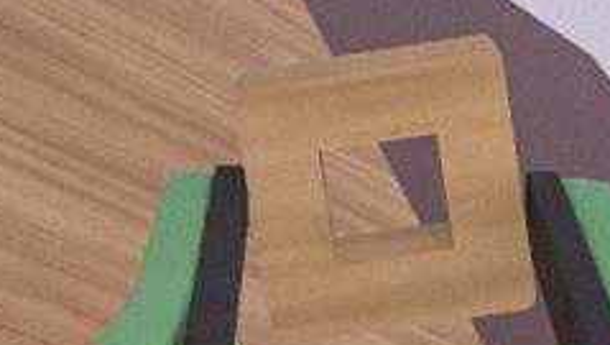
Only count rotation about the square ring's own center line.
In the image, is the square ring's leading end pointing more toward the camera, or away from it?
Away
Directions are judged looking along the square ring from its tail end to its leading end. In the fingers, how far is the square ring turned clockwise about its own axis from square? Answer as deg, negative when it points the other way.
-10.1
